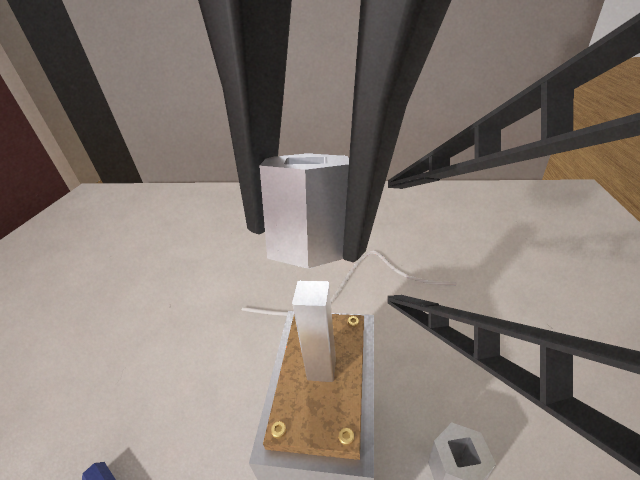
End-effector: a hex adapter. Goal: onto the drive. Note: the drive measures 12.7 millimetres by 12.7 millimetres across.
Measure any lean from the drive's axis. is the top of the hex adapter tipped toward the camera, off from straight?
no
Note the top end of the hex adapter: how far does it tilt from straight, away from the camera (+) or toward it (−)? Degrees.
14°
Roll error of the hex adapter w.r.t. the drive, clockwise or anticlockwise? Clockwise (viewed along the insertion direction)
Anticlockwise
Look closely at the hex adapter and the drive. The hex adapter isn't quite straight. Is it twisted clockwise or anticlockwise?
anticlockwise
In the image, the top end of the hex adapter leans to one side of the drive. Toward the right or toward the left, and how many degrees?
Toward the right, 5°
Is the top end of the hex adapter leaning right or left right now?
Right
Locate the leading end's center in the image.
(309, 248)
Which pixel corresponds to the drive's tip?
(311, 292)
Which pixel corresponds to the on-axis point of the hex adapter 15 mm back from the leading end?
(307, 206)
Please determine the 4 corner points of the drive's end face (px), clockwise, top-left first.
(297, 280), (329, 281), (325, 306), (291, 304)
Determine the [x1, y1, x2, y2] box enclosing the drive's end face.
[291, 280, 329, 306]
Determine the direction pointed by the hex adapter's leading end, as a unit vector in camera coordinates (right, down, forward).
[0.02, 0.93, 0.38]
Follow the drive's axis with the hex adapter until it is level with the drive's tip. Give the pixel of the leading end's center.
(314, 292)
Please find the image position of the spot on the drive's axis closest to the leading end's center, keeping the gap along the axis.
(304, 248)
